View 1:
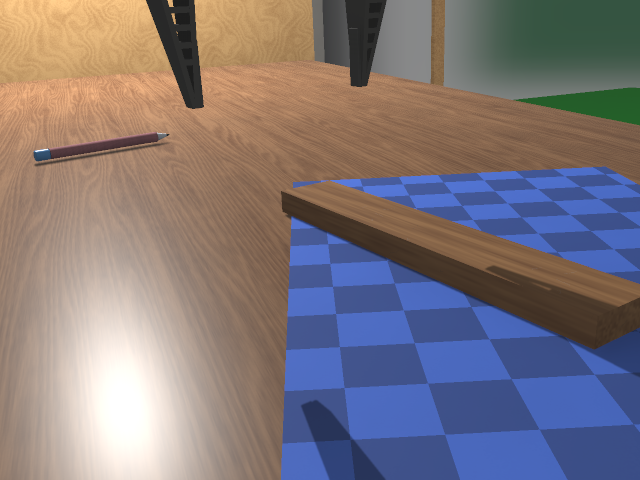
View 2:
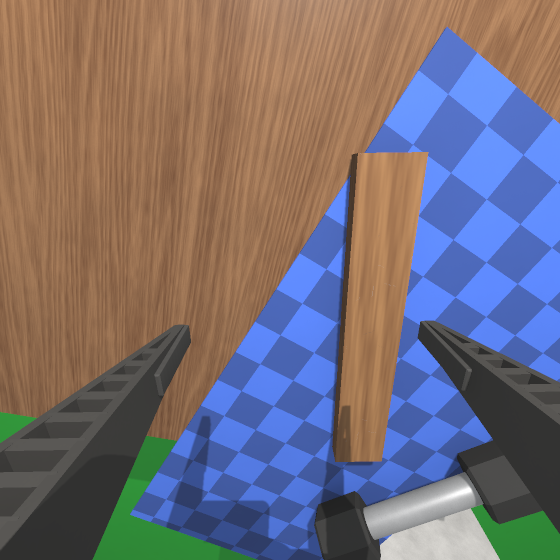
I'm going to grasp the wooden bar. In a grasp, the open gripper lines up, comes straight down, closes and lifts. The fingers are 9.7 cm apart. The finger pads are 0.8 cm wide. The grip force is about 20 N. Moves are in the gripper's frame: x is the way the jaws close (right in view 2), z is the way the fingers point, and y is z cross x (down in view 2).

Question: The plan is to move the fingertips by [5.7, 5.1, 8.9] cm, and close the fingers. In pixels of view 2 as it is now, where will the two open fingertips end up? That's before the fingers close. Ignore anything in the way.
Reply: [304, 329] and [430, 327]

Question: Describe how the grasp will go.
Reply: It's held firmly, and lifts cleanly.

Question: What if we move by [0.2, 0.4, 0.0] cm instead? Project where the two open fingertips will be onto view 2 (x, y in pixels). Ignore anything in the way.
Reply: [195, 340] and [421, 336]

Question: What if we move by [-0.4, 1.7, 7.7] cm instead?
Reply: [218, 297] and [358, 294]

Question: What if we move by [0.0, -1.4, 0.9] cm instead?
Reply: [192, 294] and [413, 291]

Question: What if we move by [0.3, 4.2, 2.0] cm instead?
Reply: [215, 381] and [394, 378]
